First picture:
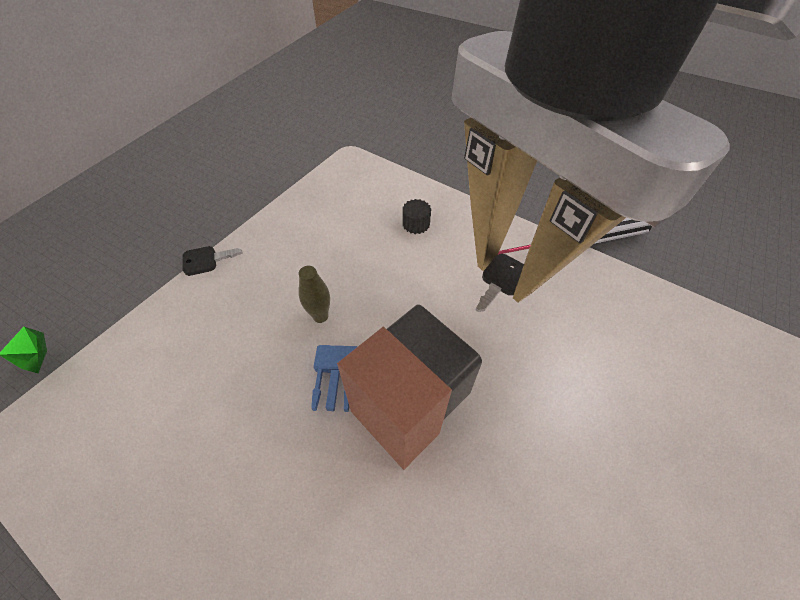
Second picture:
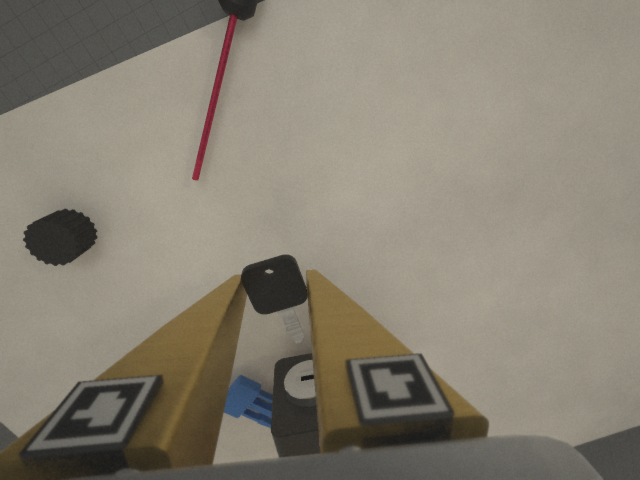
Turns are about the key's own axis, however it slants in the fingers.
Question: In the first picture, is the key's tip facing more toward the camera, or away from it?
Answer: toward
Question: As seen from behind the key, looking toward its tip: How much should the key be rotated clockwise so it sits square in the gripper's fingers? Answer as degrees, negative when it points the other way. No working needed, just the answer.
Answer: 1
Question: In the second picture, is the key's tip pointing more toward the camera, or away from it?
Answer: away
